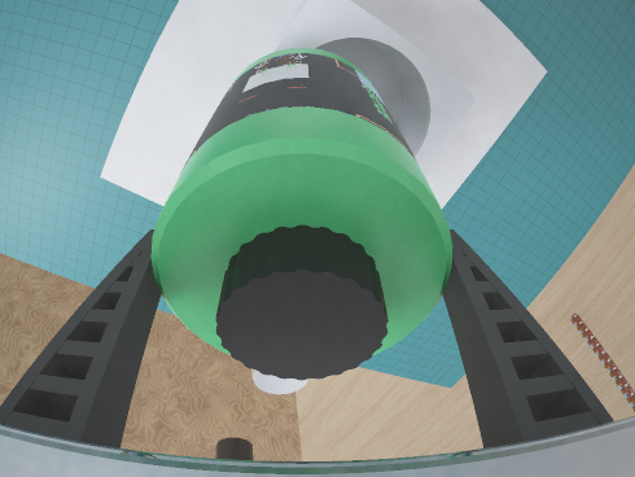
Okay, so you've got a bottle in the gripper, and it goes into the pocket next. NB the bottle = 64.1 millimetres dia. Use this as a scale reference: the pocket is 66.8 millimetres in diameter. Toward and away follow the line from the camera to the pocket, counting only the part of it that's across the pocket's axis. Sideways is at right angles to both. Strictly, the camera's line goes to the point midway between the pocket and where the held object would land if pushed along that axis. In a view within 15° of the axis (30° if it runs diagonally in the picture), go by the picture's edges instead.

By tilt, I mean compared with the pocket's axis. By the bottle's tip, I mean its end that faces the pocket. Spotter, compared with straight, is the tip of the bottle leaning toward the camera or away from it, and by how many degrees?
Toward the camera, 3°
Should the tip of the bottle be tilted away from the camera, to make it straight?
Yes
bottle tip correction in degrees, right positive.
-8
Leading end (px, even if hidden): (301,125)
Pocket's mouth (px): (355,116)
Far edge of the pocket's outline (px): (391,177)
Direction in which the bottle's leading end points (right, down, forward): [0.00, -0.67, 0.74]
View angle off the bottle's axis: 21 deg
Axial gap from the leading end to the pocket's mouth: 7 mm
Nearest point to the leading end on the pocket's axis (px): (359,120)
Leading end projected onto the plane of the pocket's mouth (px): (300,121)
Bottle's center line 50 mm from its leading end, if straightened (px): (317,170)
